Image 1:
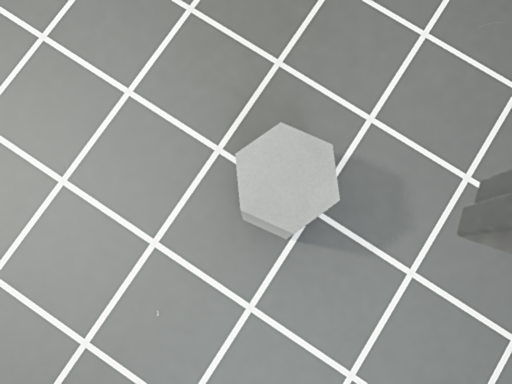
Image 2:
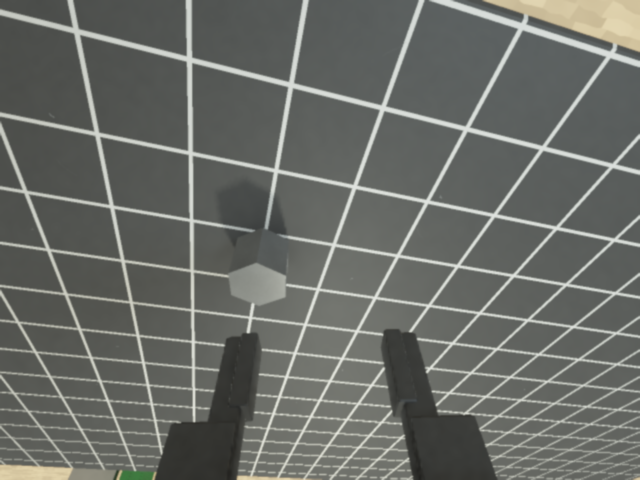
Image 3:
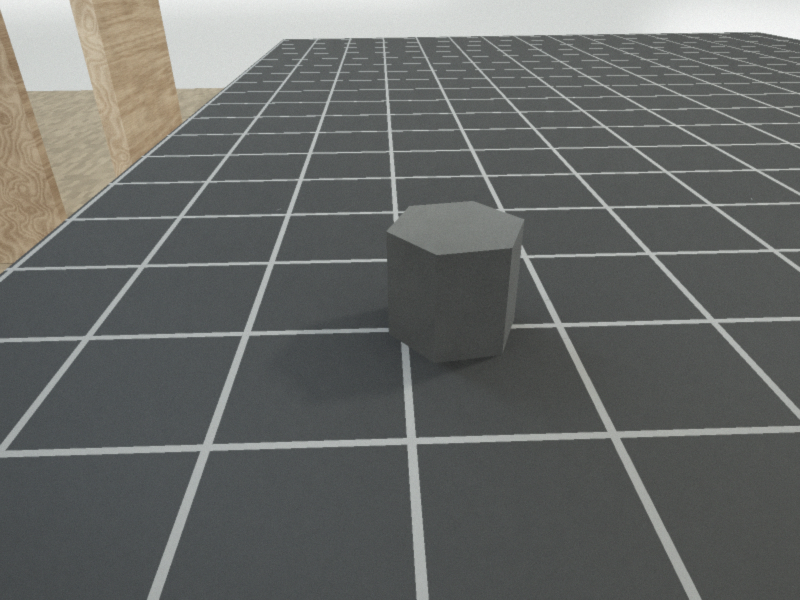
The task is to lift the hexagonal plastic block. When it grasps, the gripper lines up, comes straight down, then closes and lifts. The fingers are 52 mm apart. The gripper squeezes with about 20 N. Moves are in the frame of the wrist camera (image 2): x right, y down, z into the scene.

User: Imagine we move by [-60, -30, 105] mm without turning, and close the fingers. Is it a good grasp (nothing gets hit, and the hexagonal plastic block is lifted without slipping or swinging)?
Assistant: No

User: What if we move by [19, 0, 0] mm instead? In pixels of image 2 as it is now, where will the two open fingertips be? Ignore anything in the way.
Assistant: [304, 341] and [426, 338]

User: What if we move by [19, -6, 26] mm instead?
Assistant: [306, 314] and [408, 311]

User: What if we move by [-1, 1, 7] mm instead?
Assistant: [260, 339] and [376, 336]

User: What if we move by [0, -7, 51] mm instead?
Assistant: [276, 302] and [365, 300]

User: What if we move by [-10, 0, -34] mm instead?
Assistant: [210, 374] and [371, 370]

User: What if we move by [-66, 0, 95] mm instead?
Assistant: [192, 300] and [265, 298]

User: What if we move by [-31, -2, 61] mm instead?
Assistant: [228, 308] and [312, 306]

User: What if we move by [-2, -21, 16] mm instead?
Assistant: [261, 286] and [370, 284]
